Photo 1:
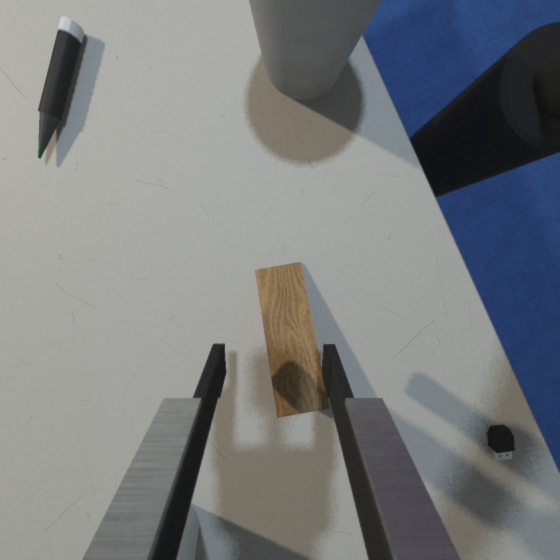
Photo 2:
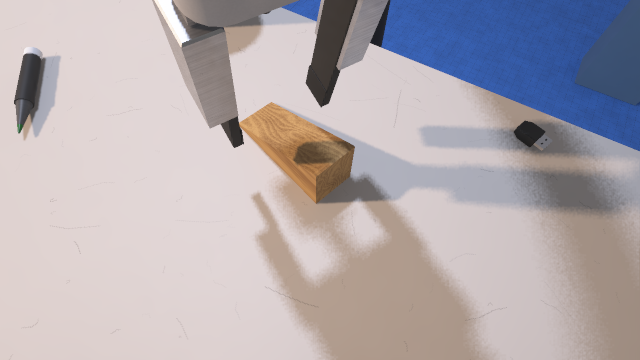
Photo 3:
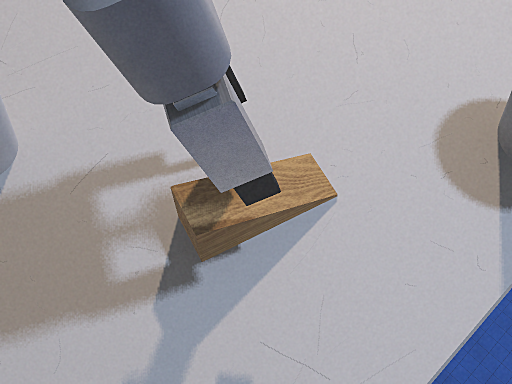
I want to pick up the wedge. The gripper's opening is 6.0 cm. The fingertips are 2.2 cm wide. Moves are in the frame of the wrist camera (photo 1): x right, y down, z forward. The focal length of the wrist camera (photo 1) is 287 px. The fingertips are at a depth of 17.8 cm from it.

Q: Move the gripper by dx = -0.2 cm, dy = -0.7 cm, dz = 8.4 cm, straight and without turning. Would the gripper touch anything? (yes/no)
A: yes

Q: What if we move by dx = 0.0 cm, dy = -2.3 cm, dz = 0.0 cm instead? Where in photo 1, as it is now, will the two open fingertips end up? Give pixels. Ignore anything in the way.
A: [225, 320] and [322, 321]

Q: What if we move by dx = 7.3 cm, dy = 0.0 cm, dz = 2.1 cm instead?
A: [336, 349] and [421, 350]
